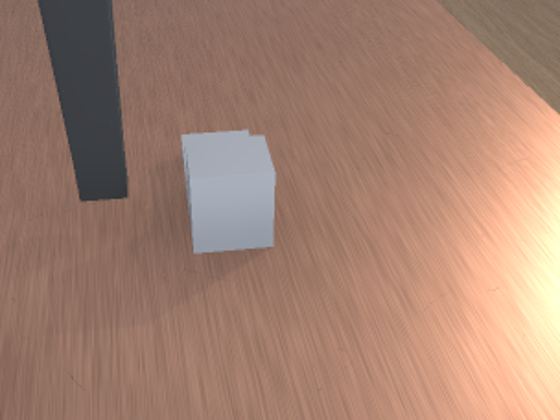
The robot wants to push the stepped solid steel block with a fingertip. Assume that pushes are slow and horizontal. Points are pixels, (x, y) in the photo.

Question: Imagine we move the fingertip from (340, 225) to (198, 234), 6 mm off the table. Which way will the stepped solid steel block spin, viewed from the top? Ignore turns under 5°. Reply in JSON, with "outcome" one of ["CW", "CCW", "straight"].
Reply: {"outcome": "CW"}
